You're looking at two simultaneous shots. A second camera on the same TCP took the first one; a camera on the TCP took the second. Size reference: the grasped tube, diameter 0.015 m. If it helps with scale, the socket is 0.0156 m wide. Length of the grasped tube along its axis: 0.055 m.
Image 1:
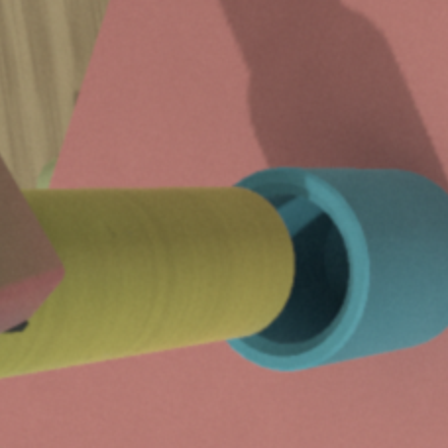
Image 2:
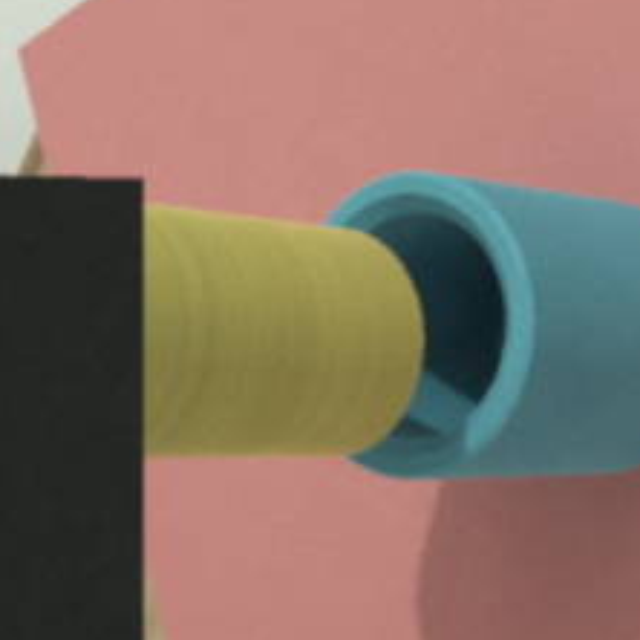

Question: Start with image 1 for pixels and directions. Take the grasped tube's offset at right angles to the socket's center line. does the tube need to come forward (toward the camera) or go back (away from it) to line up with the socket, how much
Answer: forward, 0.8 mm

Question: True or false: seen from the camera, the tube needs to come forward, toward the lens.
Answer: True

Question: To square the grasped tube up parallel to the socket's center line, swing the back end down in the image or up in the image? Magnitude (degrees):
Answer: 0°
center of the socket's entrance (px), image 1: (278, 269)
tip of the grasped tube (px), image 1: (230, 261)
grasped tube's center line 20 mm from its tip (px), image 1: (97, 274)
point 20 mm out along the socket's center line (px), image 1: (157, 280)
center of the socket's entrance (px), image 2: (402, 324)
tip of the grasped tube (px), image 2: (332, 342)
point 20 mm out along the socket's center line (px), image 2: (199, 312)
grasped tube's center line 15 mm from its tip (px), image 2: (171, 332)
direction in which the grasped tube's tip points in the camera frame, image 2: [0.66, 0.09, 0.75]
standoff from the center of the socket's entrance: 7.3 mm
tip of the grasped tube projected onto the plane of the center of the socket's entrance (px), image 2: (401, 345)
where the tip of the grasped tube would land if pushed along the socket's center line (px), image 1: (270, 258)
